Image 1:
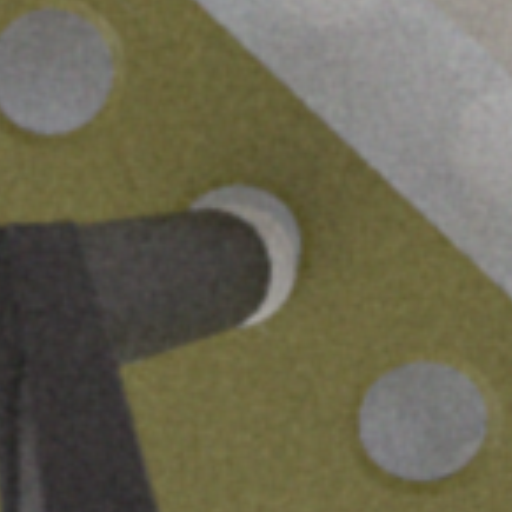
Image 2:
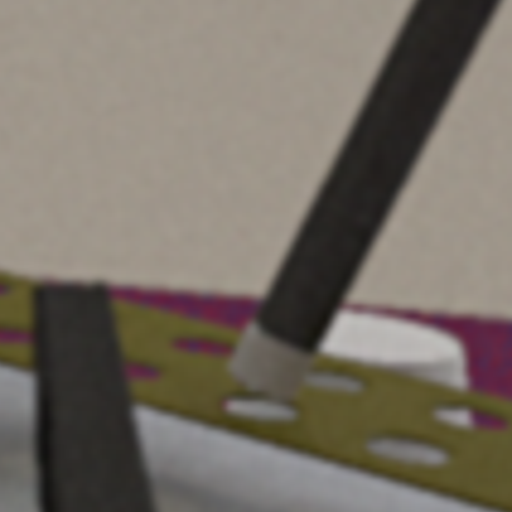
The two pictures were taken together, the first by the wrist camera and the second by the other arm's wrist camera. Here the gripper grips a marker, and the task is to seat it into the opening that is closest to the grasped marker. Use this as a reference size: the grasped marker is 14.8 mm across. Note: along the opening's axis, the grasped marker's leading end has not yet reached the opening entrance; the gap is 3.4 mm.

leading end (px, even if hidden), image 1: (237, 264)
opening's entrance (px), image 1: (237, 248)
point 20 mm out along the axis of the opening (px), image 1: (241, 276)
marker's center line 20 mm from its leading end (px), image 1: (188, 275)
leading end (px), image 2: (260, 385)
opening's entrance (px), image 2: (259, 403)
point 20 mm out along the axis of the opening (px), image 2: (273, 308)
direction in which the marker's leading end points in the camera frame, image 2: [-0.39, 0.86, 0.33]
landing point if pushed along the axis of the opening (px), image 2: (257, 401)
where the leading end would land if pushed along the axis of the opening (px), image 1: (236, 260)

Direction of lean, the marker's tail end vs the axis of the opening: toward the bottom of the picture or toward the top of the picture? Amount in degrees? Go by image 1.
5° up

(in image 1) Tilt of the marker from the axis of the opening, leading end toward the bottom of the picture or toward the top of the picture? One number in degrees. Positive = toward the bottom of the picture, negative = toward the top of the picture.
5

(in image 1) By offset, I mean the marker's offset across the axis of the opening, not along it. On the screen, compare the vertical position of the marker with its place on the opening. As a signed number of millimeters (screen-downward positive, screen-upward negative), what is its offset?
+1.5 mm

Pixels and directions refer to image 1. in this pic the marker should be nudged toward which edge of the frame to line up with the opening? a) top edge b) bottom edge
a

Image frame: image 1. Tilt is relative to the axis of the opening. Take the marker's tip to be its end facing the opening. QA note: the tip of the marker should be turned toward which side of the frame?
Left

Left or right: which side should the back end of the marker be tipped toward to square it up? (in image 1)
Right
